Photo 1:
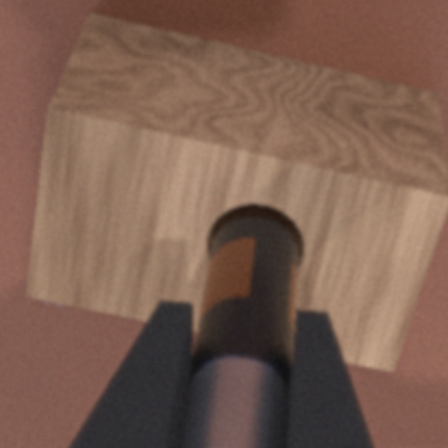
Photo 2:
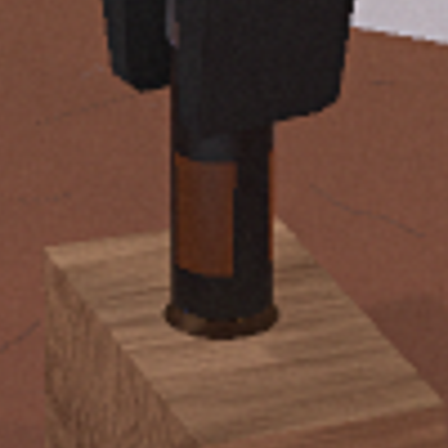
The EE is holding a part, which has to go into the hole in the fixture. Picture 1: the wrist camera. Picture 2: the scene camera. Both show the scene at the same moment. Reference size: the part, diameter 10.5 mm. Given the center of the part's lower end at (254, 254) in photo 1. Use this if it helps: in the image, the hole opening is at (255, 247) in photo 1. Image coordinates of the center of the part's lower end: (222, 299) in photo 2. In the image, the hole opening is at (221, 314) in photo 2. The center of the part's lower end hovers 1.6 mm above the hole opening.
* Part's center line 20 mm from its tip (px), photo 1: (243, 350)
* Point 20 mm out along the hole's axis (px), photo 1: (244, 342)
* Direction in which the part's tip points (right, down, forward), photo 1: [0.04, -0.61, 0.79]
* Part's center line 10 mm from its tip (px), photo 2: (222, 210)
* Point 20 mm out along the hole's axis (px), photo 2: (222, 134)
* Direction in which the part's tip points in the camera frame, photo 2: [-0.02, 0.87, 0.48]
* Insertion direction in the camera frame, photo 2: [-0.03, 0.88, 0.48]
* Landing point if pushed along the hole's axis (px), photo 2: (222, 313)
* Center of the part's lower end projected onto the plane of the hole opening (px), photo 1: (255, 247)

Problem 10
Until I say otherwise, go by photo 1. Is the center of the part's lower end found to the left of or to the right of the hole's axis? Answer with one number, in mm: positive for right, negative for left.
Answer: 0.0
